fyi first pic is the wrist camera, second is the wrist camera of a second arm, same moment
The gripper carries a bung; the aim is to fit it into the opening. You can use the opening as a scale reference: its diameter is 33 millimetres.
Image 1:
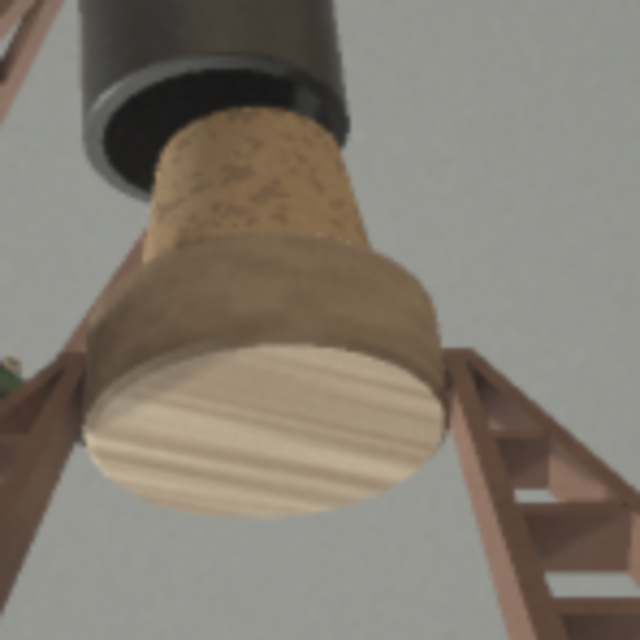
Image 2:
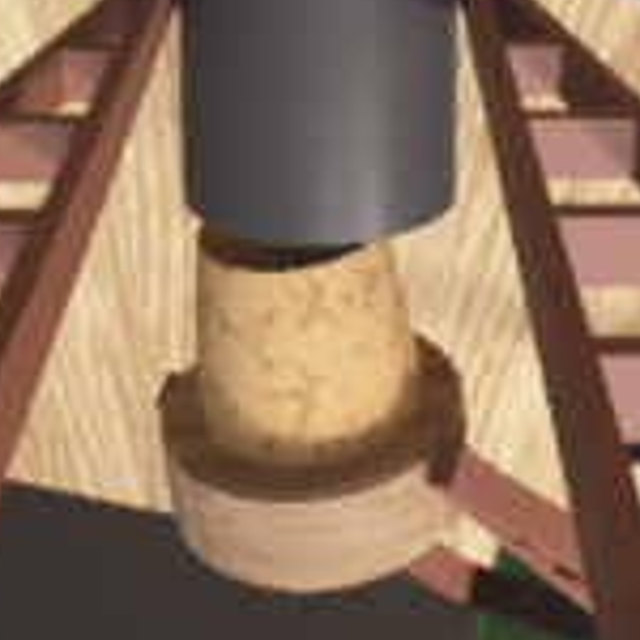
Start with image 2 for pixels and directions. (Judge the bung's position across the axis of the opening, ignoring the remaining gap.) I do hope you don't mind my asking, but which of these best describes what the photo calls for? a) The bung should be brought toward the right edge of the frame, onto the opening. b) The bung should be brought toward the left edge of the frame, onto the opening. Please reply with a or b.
a
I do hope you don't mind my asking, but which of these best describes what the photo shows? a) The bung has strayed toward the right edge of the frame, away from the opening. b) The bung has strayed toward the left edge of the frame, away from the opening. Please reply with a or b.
b
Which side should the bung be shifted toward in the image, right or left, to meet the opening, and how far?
Right, 4.4 mm
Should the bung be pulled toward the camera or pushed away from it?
pulled
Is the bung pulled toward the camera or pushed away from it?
pushed
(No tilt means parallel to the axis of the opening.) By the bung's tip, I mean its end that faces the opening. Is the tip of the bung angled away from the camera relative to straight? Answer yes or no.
no
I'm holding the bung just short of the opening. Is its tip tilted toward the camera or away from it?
Toward the camera.
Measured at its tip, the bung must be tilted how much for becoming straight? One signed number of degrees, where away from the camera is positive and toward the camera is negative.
+6°
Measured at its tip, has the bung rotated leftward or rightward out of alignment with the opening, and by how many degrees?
Leftward, 5°
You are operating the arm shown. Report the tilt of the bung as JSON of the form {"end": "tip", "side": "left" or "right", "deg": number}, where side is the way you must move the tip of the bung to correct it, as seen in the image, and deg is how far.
{"end": "tip", "side": "right", "deg": 5}
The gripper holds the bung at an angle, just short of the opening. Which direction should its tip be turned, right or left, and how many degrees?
Right, 5 degrees
